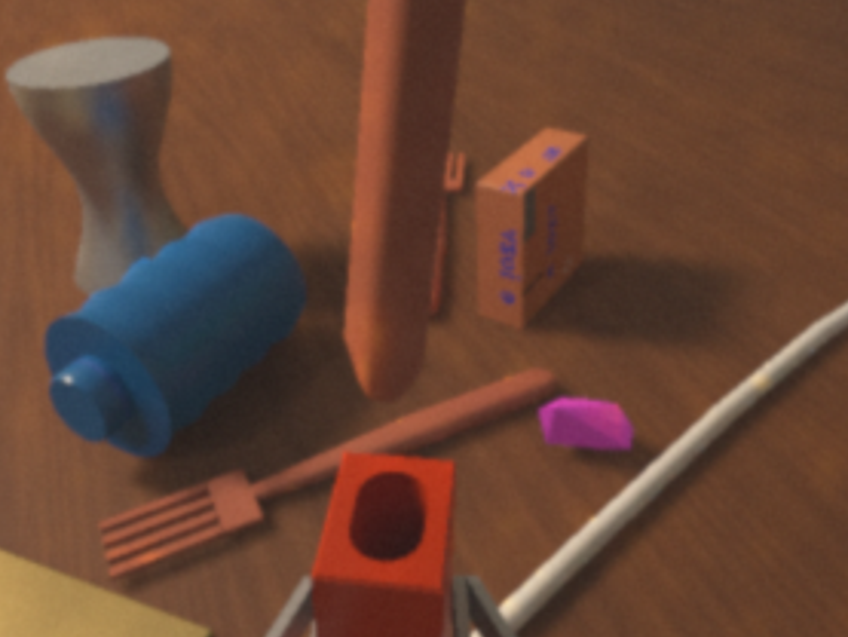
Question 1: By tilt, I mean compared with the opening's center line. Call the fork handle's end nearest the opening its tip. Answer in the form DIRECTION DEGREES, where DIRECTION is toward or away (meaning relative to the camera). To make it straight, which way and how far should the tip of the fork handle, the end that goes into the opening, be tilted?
away 4.3

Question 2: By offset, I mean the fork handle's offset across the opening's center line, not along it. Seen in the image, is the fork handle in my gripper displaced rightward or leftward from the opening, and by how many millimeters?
Leftward, 0.7 mm

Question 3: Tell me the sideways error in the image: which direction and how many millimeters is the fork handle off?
Left, 0.7 mm

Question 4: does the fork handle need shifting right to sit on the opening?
yes

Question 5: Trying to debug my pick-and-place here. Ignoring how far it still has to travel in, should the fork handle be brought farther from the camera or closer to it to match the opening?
Closer

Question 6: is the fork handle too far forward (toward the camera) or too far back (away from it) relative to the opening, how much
too far back, 1.3 mm

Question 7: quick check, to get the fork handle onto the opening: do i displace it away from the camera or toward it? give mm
toward the camera, 1.3 mm

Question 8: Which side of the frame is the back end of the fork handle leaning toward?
Right

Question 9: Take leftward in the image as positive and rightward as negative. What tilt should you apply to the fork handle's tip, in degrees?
-5.5°

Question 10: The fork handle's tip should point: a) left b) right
b

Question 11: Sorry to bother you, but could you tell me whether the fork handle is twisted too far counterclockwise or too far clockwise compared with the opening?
Counterclockwise

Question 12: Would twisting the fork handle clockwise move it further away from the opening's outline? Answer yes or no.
No
